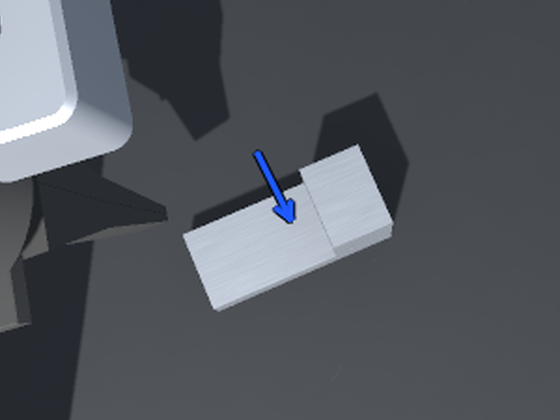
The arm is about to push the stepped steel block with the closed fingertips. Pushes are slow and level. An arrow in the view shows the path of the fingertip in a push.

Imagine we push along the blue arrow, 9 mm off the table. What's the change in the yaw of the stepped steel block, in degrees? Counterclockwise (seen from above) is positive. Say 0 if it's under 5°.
8
